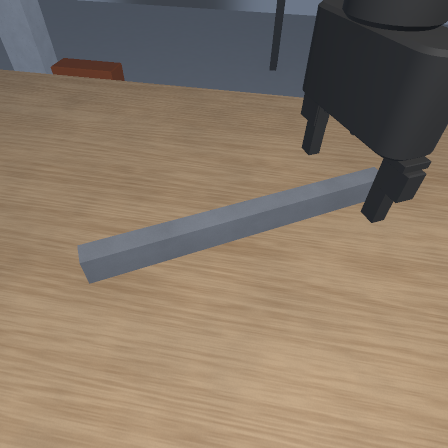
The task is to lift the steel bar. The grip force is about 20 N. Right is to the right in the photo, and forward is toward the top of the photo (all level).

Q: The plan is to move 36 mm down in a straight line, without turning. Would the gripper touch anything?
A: Yes.
